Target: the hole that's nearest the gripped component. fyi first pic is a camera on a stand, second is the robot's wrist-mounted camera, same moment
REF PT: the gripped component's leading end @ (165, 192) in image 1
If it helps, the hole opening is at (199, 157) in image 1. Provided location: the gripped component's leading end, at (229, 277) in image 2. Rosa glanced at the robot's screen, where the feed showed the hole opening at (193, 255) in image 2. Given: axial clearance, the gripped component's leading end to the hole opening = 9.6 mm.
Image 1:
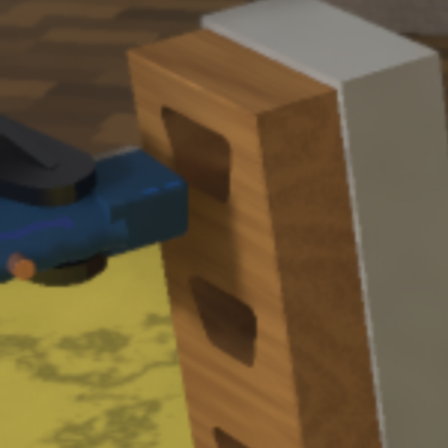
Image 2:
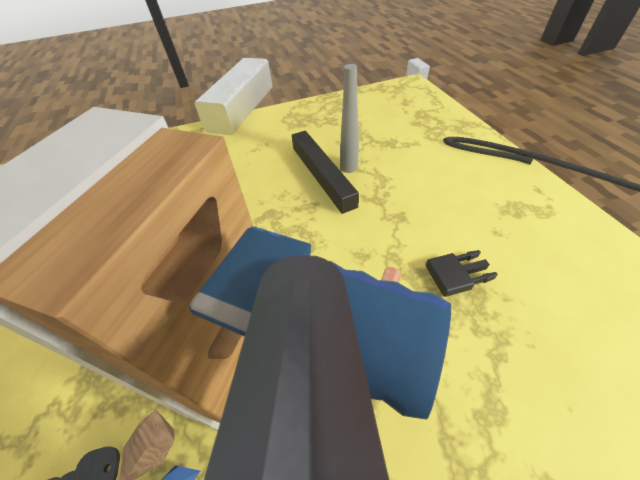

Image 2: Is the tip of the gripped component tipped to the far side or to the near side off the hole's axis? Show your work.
If it were straight, the gripped component would be seen about 62° from end-on
It's seen about 60° from end-on
Its back end leans 62 - 60 = 2° to the near side, so its tip points to the far side
So: Far side
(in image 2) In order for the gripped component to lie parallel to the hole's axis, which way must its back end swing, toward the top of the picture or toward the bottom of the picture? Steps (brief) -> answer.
Tip at (229, 277)
50 mm back along its center line: (409, 344)
If it were straight, that would be at (413, 329)
The difference has a component of 15.7 px toward the bottom of the picture
At about 4.39 px/mm, that's 15.7 / 4.39 = 3.6 mm
Its back end leans asin(3.6 / 50) = 4° that way, so its tip points toward the top of the picture
So: Up
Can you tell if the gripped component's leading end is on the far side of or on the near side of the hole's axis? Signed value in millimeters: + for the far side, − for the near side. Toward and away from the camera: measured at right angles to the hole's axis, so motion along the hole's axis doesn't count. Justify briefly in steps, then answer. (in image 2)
Image 2: tip at (229, 277), hole at (193, 255)
Image 1: tip at (165, 192), hole at (199, 157)
Let g be the gap along the axis, d the offset away from image 2's camera, and s the offset downward in image 2
s ≈ 3.2 mm
In image 2 it looks 10.8 mm out along the axis: 0.81 g + 0.58 d - 0.01 s = 10.8
In image 1 it looks 5.4 mm across the axis (down is positive): 1.0 d + 0.04 s = 5.4
Solving: g = 9.6 mm, d = 5.3 mm
So: 5.3
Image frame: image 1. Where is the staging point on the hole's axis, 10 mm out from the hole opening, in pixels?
(160, 169)
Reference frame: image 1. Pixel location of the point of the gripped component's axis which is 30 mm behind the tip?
(40, 228)
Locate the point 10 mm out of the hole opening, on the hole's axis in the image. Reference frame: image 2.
(225, 264)
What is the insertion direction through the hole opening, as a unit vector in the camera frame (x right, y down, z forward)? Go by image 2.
[-0.94, -0.21, 0.25]
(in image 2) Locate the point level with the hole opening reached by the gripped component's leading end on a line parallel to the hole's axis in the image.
(200, 269)
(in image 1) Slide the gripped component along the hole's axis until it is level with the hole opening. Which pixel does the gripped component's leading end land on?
(202, 180)
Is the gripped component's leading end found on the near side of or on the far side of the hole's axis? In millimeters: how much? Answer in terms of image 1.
Far side, 3.0 mm
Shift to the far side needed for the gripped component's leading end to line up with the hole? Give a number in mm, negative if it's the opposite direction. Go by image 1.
-3.0
